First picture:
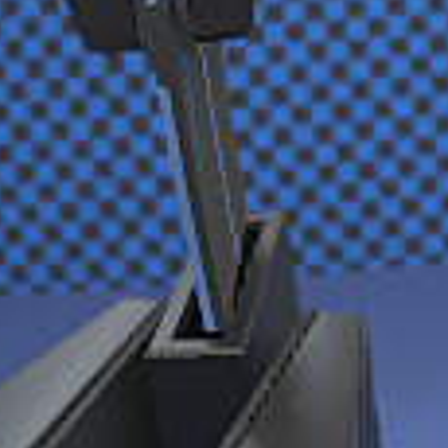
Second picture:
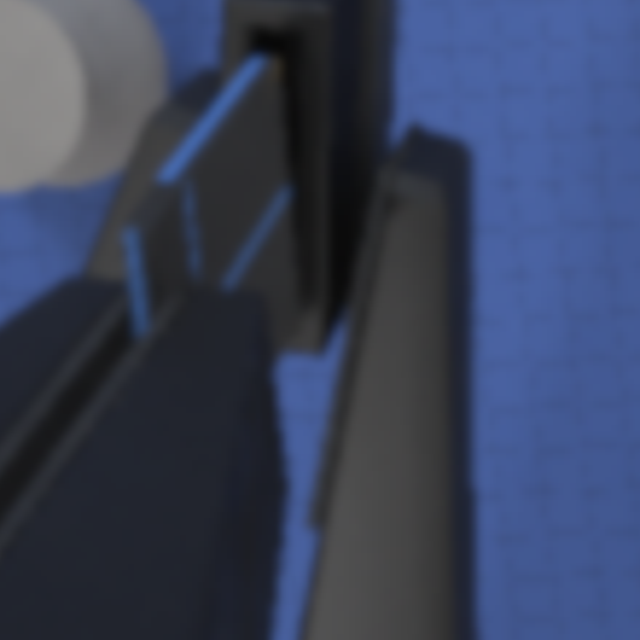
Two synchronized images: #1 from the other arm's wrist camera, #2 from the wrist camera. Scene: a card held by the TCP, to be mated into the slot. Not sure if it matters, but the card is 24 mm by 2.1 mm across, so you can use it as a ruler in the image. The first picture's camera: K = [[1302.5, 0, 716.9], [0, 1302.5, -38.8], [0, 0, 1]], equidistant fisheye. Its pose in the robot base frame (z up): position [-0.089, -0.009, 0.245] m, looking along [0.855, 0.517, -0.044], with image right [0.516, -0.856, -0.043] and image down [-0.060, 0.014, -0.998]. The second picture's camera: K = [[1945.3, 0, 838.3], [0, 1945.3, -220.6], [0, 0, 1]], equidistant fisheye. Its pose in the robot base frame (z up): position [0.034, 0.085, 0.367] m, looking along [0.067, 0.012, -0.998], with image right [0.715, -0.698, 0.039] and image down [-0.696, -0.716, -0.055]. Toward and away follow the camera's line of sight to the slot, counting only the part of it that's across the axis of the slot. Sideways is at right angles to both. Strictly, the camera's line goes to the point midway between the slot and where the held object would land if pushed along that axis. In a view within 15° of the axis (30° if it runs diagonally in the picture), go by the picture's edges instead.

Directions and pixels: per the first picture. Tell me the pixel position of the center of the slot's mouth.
[222, 274]
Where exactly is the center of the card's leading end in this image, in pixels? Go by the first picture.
[228, 266]
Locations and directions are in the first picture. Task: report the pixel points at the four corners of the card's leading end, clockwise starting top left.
[229, 210], [248, 208], [228, 331], [206, 333]
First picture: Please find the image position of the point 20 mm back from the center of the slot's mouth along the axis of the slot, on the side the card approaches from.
[197, 85]
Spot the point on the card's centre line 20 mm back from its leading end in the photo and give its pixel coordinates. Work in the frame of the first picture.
[195, 82]
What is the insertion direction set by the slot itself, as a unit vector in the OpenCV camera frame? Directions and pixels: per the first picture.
[0.00, 0.97, 0.23]
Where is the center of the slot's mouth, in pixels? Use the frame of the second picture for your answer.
[270, 182]
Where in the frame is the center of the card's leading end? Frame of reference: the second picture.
[277, 193]
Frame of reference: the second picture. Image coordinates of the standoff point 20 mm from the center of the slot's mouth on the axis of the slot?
[206, 272]
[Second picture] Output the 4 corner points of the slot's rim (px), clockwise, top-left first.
[249, 30], [297, 35], [292, 327], [246, 321]
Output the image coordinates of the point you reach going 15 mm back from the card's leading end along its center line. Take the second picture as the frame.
[225, 274]
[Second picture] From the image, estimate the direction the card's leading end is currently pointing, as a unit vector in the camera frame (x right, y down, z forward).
[0.00, -0.22, 0.98]
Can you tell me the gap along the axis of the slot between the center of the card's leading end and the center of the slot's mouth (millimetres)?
1.1 mm
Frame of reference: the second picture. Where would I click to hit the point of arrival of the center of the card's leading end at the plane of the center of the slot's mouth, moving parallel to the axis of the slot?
[280, 188]
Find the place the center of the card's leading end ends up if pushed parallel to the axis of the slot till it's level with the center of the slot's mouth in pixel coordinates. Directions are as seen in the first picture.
[230, 276]
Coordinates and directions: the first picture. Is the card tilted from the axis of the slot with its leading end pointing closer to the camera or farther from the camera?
farther
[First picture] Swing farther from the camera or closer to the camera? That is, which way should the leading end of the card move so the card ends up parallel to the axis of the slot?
closer
